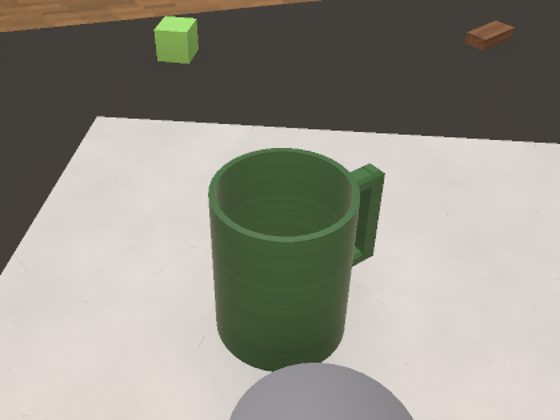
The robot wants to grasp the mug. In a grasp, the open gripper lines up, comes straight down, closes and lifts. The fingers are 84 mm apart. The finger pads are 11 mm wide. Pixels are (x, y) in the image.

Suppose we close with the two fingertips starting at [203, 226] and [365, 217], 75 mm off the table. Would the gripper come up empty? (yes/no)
no
